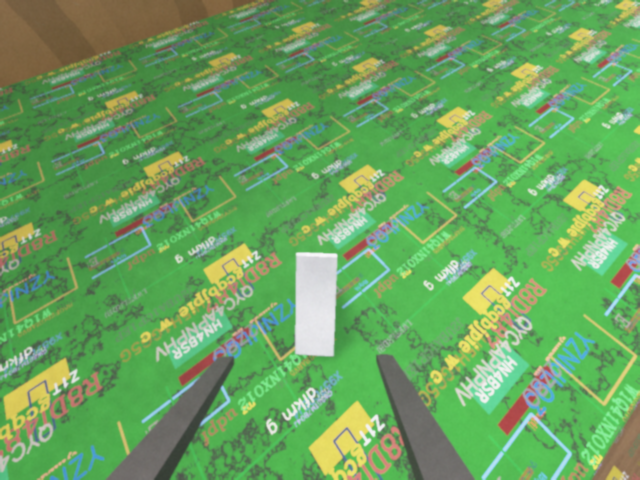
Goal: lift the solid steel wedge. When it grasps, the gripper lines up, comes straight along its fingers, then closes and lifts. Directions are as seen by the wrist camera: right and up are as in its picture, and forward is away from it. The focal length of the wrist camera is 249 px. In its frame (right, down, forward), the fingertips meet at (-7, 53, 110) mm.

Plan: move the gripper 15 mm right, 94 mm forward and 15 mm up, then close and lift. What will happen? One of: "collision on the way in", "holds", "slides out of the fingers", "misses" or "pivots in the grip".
holds

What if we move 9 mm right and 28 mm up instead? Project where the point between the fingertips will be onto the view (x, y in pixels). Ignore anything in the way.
(325, 296)

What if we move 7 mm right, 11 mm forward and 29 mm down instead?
(319, 408)

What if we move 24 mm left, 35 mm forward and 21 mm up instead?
(266, 294)

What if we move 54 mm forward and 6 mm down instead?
(309, 328)
